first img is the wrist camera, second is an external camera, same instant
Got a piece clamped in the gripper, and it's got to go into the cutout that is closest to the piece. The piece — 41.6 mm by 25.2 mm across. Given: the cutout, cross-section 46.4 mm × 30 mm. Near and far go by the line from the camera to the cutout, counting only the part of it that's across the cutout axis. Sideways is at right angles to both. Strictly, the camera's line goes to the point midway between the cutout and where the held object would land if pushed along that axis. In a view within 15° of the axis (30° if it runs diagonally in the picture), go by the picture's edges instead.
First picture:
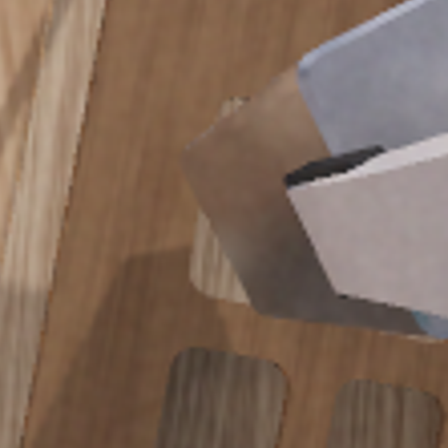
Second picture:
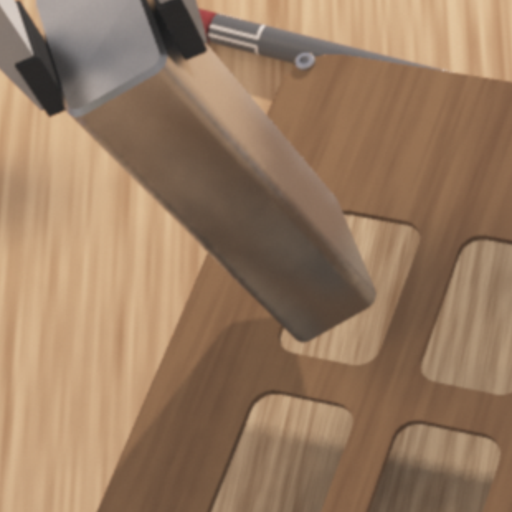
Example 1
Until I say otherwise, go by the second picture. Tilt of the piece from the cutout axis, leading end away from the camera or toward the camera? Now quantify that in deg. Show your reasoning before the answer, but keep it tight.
Leading end at x=317, y=269
50 mm back along its center line: x=230, y=174
If it were straight, that would be at x=267, y=170
The difference has a component of 15.2 px away from the camera
At about 3.24 px/mm, that's 15.2 / 3.24 = 4.7 mm
Its back end leans asin(4.7 / 50) = 5° that way, so its leading end points toward the camera
=> toward, 5°
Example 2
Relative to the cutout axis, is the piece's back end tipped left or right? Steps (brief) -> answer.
Leading end at x=317, y=269
50 mm back along its center line: x=230, y=174
If it were straight, that would be at x=267, y=170
The difference has a component of 34.6 px left
At about 4.08 px/mm, that's 34.6 / 4.08 = 8.5 mm
Its back end leans asin(8.5 / 50) = 10° that way, so its leading end points right
=> left
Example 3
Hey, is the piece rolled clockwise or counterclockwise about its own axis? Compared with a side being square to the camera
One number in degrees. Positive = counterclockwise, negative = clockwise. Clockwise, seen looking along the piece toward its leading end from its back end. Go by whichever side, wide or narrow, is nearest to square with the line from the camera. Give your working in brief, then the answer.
Across its leading end, its midline runs from x=281, y=289 to x=354, y=248
Square to the camera, that would run from x=286, y=297 to x=349, y=240
So it's rolled about 16° clockwise
=> -16
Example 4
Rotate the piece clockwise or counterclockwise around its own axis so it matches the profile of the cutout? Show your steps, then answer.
Across its leading end, its midline runs from x=281, y=289 to x=354, y=248
Matched to the cutout, that would run from x=282, y=265 to x=354, y=272
So it's rolled about 39° counterclockwise
=> clockwise
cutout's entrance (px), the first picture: x=263, y=204
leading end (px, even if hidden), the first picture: x=266, y=211
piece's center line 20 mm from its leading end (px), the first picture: x=287, y=206
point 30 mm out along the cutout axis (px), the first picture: x=319, y=194
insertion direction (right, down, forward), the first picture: [-0.32, -0.01, 0.95]
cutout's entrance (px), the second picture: x=350, y=285
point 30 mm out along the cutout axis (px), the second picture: x=323, y=231
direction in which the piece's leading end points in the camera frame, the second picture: [0.31, 0.49, 0.82]
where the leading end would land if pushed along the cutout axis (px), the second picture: x=330, y=294
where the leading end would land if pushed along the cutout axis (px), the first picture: x=242, y=215
